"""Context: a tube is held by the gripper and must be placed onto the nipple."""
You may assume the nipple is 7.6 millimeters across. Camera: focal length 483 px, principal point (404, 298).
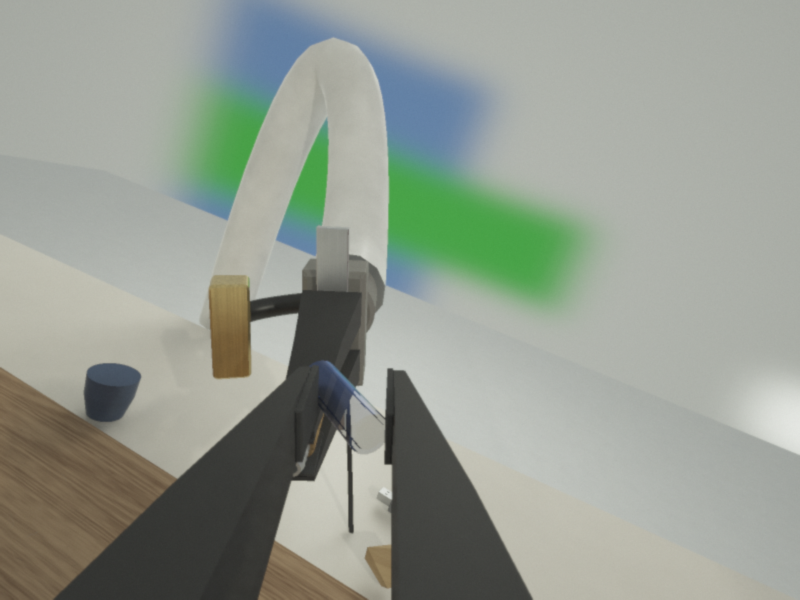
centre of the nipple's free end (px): (291, 468)
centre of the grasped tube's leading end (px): (319, 376)
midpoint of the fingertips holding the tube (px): (352, 388)
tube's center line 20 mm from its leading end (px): (345, 406)
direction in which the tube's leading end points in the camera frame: [-0.49, -0.26, 0.83]
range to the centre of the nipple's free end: 17.1 cm
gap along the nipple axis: 5 mm
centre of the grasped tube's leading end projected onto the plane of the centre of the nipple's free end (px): (321, 370)
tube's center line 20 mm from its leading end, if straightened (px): (308, 409)
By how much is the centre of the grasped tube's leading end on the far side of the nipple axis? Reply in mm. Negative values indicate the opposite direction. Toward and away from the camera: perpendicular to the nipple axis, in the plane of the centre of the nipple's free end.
-36
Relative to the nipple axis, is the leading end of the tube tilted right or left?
left
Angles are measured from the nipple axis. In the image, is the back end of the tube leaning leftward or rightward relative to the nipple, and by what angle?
Rightward, 27°
